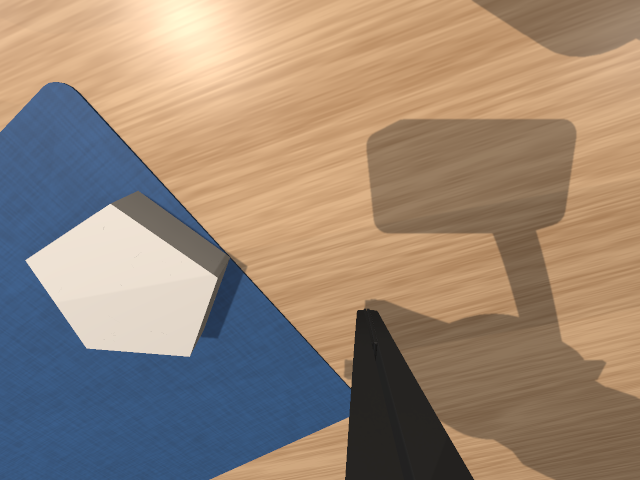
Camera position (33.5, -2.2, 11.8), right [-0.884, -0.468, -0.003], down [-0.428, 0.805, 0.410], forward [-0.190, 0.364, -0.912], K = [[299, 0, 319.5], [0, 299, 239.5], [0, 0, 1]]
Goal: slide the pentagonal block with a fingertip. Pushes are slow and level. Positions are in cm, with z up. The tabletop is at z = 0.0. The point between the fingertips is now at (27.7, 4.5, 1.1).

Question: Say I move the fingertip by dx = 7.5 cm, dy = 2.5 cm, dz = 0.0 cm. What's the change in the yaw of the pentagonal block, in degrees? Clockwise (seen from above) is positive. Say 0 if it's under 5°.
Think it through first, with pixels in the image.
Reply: The push goes from (365, 317) to (185, 292).
In the image, it goes mostly left.
The center of mass is at (139, 282).
The push's line passes through the center of mass.
Pushing left, through the center of mass, slides it with almost no turn.
Answer: 0

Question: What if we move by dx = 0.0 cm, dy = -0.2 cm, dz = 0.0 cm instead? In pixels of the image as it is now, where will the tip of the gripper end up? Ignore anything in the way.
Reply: (368, 314)
